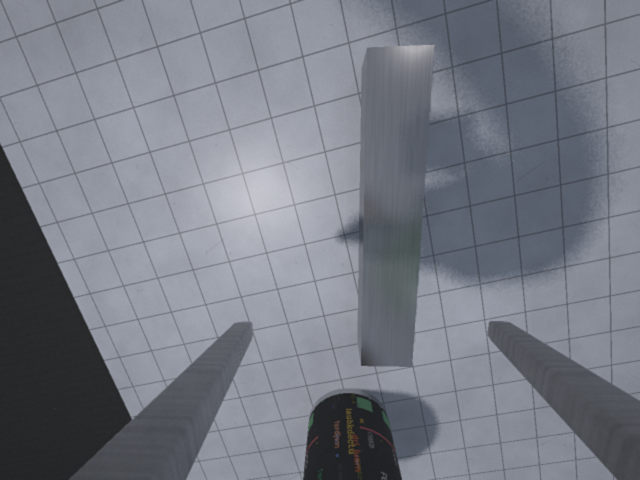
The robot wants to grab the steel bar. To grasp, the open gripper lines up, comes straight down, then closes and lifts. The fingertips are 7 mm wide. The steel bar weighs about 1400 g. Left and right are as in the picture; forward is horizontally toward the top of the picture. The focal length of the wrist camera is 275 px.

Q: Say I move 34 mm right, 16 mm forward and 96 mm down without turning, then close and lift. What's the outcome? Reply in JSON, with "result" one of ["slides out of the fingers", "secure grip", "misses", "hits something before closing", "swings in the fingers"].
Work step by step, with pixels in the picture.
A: Open fingertips: [346, 226] and [463, 224]
Their height above the table: 16 mm
Way in: clear.
The fingers overlap it by 12 mm from their tips.
Width at the pads: 34 mm
Once gripped, the pads press on it head-on.
Weight: about 1400 g
Center of mass: [387, 223], 1 mm horizontally from the middle of where it's gripped
The pads can hold that.
Answer: {"result": "secure grip"}

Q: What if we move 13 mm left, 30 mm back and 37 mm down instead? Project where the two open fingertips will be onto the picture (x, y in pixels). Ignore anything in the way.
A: [250, 342] and [405, 343]

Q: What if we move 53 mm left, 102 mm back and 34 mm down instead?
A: [184, 464] and [320, 467]
